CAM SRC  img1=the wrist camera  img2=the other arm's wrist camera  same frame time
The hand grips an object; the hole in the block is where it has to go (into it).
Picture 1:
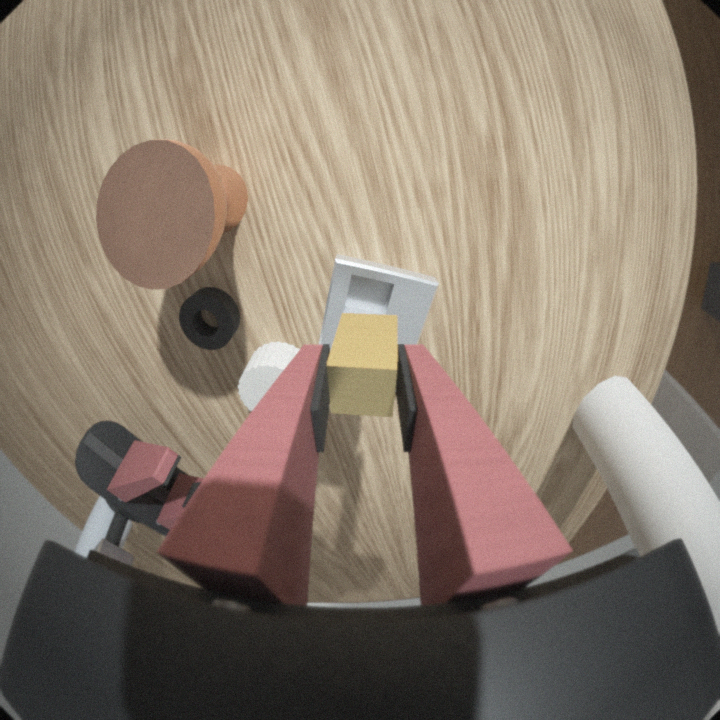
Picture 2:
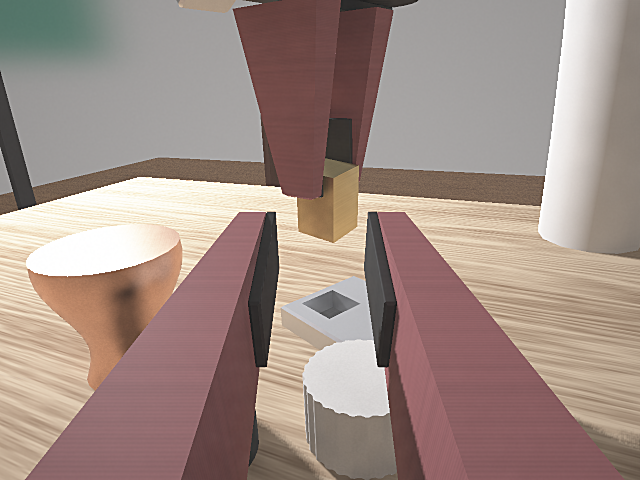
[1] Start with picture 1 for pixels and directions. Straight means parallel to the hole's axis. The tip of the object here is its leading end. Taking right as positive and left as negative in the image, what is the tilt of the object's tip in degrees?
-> 6°
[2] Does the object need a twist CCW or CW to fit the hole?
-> It needs a 13° twist CW.
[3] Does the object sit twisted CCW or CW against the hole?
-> It sits twisted 13° CCW.
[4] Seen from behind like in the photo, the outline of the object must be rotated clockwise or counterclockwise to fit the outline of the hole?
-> clockwise
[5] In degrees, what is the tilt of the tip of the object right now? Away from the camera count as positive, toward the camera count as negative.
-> -5°
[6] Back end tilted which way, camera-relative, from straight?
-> Away from the camera.
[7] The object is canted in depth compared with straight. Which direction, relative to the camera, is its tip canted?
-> Toward the camera
